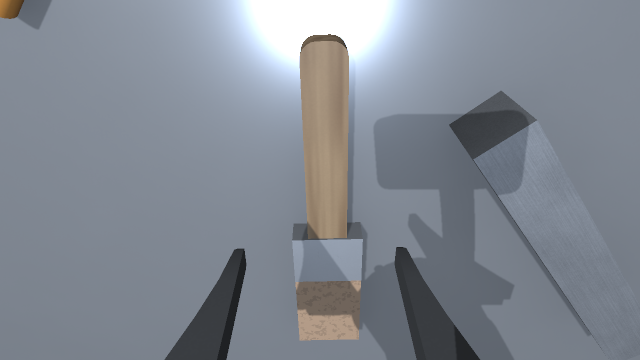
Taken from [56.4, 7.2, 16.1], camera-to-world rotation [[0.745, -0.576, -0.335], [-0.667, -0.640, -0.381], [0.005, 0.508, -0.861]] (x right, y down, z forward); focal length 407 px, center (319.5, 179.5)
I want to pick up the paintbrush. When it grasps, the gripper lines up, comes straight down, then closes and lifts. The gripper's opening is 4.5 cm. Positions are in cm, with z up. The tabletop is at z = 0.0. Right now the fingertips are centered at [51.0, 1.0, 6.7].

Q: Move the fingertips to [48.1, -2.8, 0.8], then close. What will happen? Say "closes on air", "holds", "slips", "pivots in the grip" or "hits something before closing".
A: holds

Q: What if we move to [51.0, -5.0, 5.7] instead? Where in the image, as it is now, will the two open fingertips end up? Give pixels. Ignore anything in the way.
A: [367, 330] and [486, 329]

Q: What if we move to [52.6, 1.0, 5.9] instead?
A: [284, 211] and [432, 210]
